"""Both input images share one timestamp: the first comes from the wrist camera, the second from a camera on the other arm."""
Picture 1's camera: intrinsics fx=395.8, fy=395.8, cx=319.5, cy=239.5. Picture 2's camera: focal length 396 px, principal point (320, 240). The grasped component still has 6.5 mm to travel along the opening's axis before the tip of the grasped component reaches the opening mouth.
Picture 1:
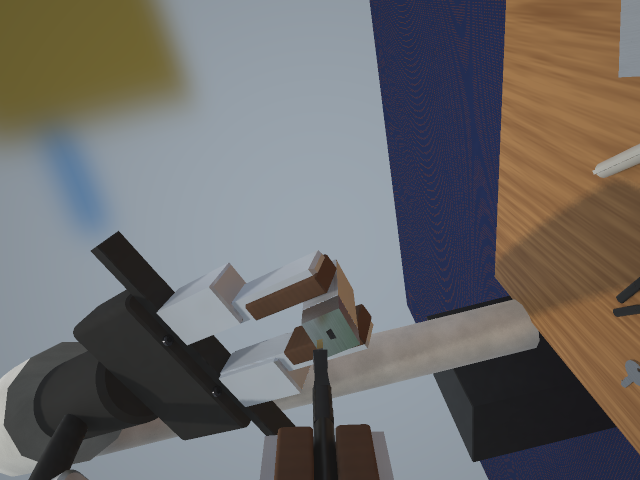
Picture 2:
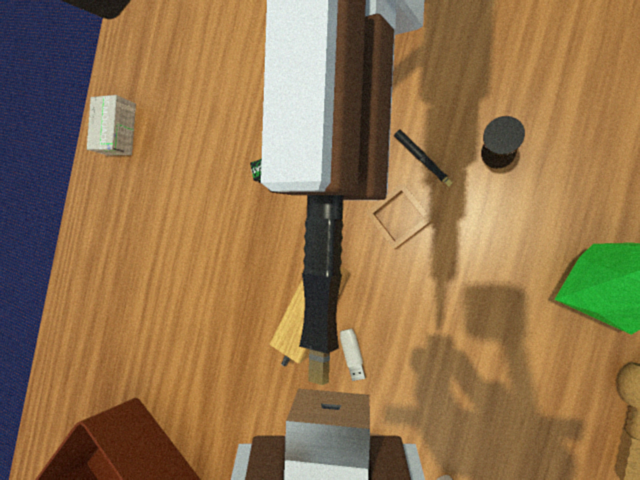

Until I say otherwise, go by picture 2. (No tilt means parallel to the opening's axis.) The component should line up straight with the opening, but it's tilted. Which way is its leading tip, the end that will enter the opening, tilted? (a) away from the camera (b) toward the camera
b
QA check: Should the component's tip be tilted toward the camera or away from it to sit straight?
The tip should be tilted 3° away from the camera.
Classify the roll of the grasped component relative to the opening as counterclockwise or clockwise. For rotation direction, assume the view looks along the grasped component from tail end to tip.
Clockwise
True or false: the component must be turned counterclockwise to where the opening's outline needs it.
True
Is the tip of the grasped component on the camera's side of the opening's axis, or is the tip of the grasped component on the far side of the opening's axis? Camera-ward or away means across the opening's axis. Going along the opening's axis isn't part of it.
Camera's side
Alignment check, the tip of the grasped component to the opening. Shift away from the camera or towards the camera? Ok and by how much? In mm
Away, 2.6 mm
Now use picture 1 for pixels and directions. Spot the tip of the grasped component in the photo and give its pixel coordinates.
(319, 344)
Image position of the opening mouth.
(331, 334)
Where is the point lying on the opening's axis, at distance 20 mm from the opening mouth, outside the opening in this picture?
(331, 377)
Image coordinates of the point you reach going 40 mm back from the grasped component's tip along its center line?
(324, 453)
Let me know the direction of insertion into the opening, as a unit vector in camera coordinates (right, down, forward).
[0.01, -0.40, 0.92]
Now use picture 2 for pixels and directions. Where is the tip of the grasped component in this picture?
(317, 382)
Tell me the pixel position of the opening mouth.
(330, 406)
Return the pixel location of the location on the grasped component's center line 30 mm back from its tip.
(323, 235)
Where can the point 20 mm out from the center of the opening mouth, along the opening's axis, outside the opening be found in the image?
(334, 314)
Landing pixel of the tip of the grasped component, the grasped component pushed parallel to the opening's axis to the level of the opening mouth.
(316, 412)
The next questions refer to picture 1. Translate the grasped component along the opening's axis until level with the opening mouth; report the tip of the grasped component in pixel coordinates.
(319, 331)
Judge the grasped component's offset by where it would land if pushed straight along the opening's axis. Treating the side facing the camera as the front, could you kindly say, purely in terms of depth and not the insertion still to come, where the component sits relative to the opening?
In front of it
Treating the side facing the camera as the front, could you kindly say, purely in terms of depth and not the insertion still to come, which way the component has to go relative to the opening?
Toward the back
